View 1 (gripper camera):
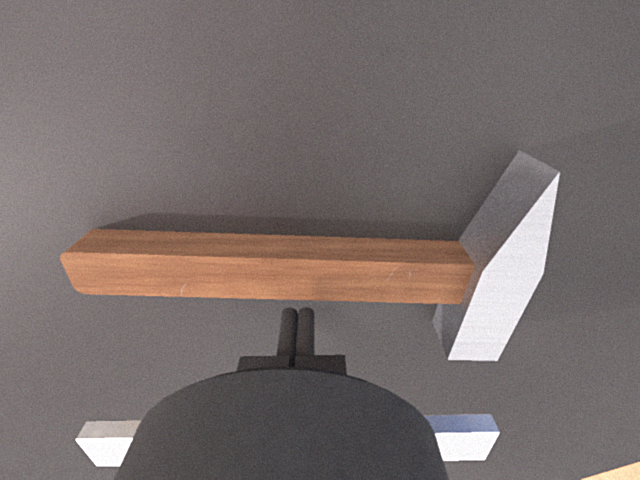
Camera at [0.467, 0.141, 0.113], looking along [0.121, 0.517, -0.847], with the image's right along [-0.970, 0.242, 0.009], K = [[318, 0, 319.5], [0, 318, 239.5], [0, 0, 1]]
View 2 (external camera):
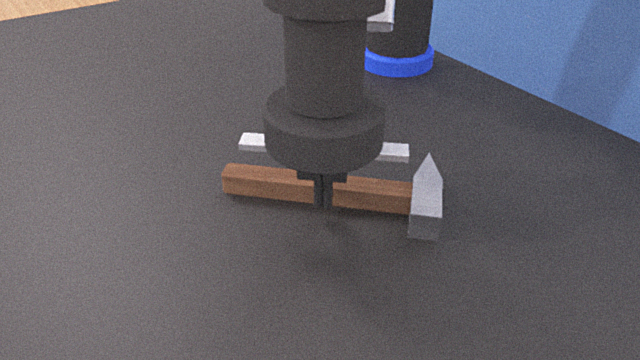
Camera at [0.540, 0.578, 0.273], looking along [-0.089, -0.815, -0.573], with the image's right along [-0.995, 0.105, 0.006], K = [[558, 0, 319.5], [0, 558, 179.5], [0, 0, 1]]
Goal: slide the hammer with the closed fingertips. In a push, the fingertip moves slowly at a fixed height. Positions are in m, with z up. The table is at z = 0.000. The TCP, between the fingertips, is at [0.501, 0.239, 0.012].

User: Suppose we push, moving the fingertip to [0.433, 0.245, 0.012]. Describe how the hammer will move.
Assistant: It slides along with almost no turn.

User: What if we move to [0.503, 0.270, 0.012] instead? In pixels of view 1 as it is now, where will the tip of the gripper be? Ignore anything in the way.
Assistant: [310, 361]

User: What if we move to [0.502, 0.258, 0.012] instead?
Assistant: [307, 344]
